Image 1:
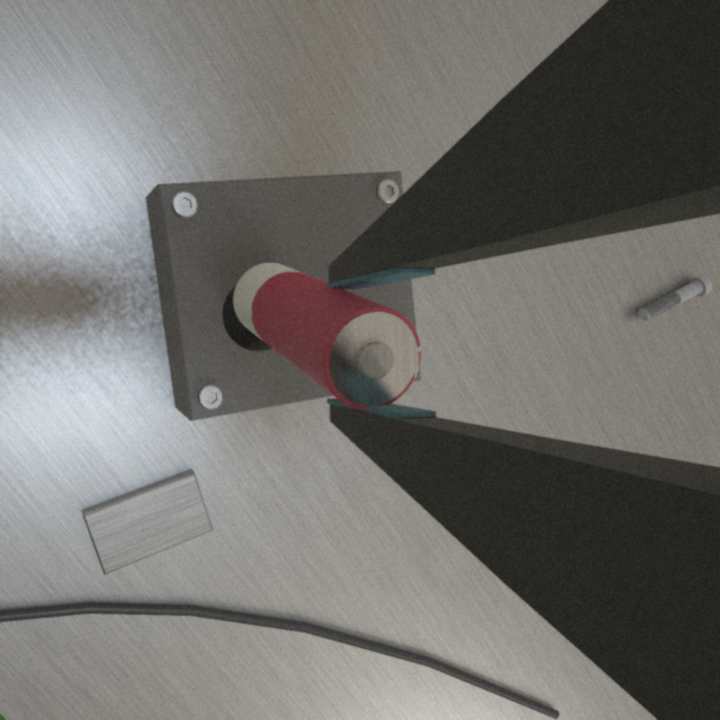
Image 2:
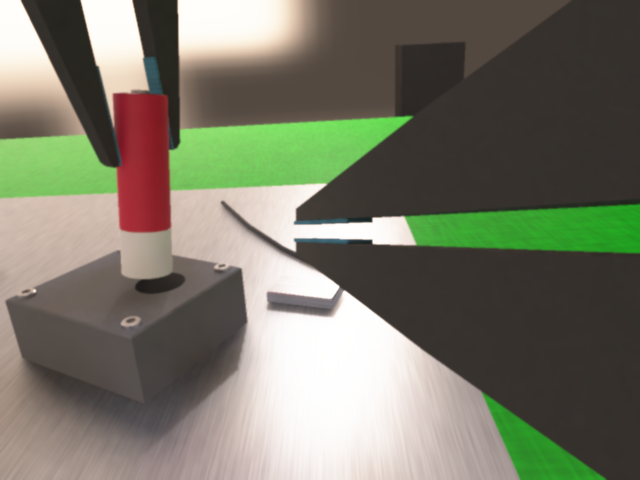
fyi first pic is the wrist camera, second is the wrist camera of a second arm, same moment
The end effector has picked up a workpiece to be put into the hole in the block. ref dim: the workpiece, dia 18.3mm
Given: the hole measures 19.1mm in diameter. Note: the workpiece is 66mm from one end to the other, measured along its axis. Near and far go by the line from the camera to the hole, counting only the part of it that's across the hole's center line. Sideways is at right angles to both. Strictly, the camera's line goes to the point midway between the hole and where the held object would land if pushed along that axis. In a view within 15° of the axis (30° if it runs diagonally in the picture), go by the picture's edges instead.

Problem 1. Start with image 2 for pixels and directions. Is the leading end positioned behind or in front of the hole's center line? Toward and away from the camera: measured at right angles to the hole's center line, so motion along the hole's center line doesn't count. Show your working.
Image 2: leading end at [147, 272], hole at [160, 282]
Image 1: leading end at [269, 299], hole at [259, 314]
Let g be the gap along the axis, d the offset away from image 2's camera, and s the offset to the right in image 2
s ≈ -3.9 mm
In image 2 it looks 4.7 mm out along the axis: 0.92 g + 0.4 d = 4.7
In image 1 it looks 2.2 mm out along the axis: 0.26 g + 0.84 d - 0.48 s = 2.2
Solving: g = 5.7 mm, d = -1.4 mm
Final answer: In front
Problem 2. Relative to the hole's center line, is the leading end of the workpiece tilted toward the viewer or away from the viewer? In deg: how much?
5 degrees toward
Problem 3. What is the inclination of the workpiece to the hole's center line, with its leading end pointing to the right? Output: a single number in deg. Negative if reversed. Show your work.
Leading end at [147, 272]
50 mm back along its center line: [142, 137]
If it were straight, that would be at [123, 139]
The difference has a component of 19.1 px to the right
At about 3.01 px/mm, that's 19.1 / 3.01 = 6.3 mm
Its rear end leans asin(6.3 / 50) = 7° that way, so its leading end points to the left
Final answer: -7
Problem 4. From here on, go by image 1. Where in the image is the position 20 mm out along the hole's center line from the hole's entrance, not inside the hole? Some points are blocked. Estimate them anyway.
[281, 316]
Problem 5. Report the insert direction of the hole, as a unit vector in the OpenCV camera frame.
[-0.39, -0.08, 0.92]
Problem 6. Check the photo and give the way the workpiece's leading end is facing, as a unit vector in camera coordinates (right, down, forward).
[-0.39, -0.23, 0.89]
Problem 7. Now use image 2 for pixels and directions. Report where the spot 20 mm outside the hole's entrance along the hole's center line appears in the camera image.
[151, 234]
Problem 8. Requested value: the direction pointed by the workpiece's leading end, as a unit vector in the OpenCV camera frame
[-0.04, 0.97, 0.23]
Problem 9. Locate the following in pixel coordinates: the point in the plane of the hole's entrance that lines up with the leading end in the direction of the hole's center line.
[150, 286]
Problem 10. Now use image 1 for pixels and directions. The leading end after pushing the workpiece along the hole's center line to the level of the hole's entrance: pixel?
[263, 299]
